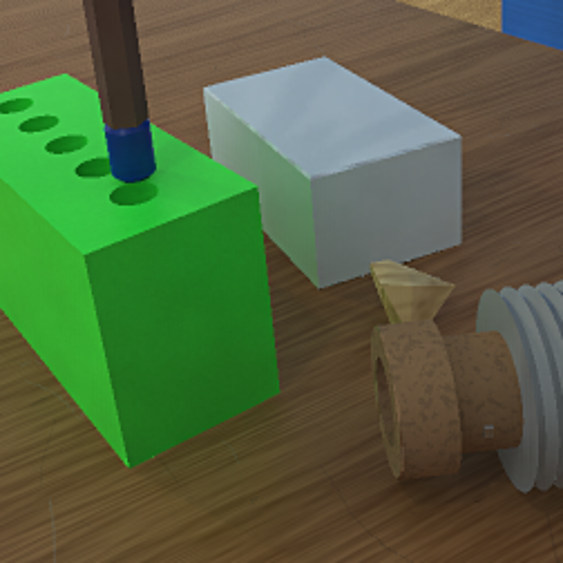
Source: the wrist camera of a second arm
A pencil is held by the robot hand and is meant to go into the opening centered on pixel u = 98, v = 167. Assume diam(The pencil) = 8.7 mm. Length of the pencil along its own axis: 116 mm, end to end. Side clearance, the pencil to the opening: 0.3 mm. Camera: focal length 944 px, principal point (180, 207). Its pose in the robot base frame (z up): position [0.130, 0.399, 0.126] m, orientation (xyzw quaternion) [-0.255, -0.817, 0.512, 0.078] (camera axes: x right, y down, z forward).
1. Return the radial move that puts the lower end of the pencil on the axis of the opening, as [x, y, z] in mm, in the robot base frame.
[3.6, -9.0, 0.0]
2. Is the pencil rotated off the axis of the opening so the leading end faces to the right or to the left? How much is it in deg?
Left, 1 degree
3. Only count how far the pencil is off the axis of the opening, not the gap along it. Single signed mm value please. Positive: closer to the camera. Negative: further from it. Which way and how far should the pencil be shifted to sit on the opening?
-7
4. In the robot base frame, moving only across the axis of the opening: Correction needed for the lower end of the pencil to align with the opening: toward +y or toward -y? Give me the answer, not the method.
-y
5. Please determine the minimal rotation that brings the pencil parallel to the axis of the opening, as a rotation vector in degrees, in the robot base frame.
[1, 0, 0]
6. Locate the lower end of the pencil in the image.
(134, 174)
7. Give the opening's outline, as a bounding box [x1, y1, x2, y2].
[74, 157, 121, 177]
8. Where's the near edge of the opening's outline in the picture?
(99, 177)
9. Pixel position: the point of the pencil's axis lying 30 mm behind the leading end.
(111, 25)
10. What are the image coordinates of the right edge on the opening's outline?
(121, 163)
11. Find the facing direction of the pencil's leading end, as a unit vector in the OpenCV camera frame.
[0.11, 0.87, 0.48]
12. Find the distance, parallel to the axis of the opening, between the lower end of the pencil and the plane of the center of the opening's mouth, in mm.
0 mm
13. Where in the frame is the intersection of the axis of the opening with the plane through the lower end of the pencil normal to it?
(98, 166)
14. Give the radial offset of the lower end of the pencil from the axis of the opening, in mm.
10 mm
